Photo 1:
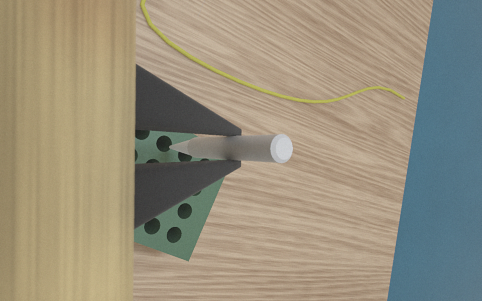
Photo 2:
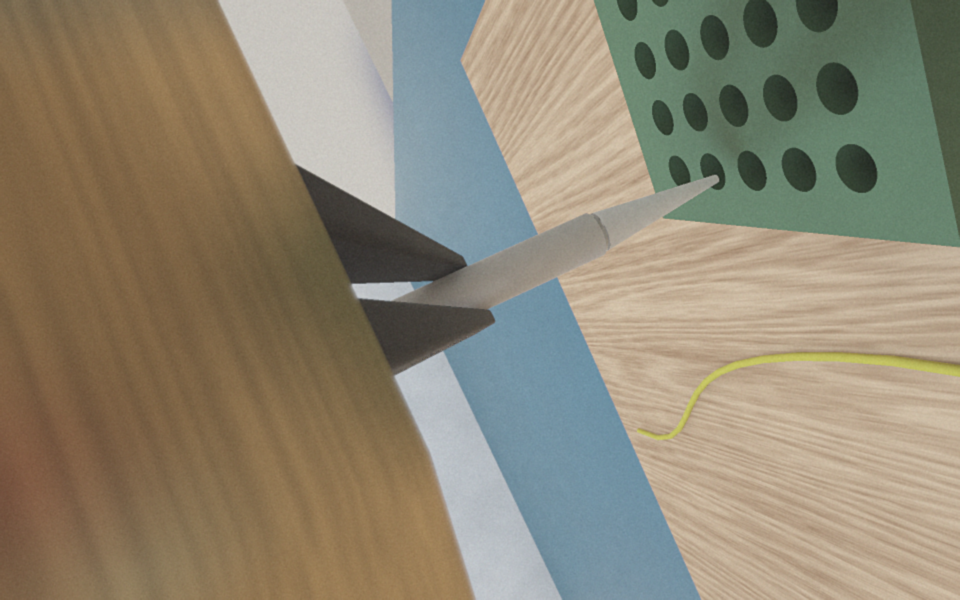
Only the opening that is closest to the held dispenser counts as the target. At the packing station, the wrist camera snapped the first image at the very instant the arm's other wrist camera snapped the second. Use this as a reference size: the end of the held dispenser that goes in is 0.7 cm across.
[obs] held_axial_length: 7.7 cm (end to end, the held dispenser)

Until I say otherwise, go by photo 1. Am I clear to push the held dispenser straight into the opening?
No. Shift the held dispenser 1.5 mm up in the image. Then slide it straight in.
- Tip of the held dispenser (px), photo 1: (170, 147)
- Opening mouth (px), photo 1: (164, 143)
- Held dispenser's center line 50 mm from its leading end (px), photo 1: (230, 147)
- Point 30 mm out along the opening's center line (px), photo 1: (193, 143)
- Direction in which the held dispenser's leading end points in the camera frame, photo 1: [-0.56, -0.01, 0.83]
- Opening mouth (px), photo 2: (751, 170)
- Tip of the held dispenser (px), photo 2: (716, 178)
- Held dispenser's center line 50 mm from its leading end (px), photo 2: (464, 293)
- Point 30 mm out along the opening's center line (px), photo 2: (606, 237)
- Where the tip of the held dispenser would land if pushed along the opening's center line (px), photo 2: (745, 165)
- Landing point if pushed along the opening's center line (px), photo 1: (165, 147)
